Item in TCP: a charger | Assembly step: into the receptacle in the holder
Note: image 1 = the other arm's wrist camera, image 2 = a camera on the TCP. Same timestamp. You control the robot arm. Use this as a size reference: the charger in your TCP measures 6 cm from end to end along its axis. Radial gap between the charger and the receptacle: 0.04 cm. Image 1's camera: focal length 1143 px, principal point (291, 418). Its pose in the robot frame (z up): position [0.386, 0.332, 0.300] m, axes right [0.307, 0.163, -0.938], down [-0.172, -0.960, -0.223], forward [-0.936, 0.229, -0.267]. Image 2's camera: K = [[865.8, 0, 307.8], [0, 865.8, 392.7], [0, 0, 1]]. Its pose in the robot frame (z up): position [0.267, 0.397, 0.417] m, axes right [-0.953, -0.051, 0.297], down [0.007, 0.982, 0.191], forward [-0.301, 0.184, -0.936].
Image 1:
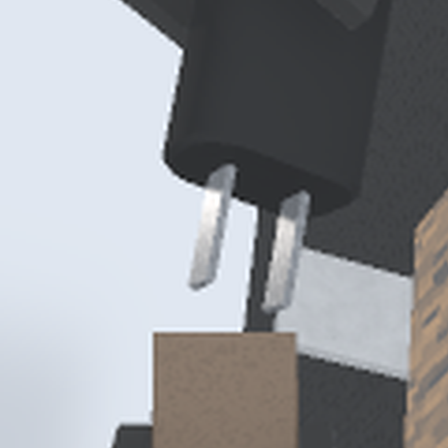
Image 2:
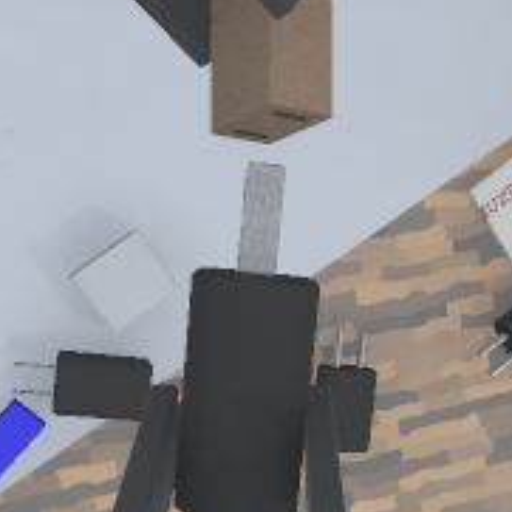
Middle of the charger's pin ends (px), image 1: (239, 298)
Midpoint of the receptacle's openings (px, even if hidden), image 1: (227, 342)
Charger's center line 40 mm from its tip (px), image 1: (284, 51)
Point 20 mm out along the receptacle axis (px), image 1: (227, 213)
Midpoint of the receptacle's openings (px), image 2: (269, 125)
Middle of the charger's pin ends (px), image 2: (265, 167)
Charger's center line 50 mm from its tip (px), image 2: (239, 446)
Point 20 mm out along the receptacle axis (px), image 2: (270, 242)
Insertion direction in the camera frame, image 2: [0.00, -1.00, -0.01]
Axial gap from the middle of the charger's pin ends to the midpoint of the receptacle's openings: 6.7 mm
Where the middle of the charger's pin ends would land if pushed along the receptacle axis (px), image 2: (265, 128)
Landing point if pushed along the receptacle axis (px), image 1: (239, 343)
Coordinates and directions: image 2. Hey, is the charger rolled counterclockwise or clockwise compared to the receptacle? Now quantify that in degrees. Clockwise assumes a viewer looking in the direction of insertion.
Counterclockwise, 28.7 deg
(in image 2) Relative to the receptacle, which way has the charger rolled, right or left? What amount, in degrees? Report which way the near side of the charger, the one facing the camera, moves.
Left, 28.7 deg
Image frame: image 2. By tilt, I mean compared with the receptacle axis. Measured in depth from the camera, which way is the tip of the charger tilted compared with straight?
Toward the camera
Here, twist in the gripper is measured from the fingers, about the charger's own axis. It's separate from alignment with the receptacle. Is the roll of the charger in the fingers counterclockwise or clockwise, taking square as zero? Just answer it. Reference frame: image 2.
Clockwise
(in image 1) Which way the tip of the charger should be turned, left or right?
It should be turned to the right.
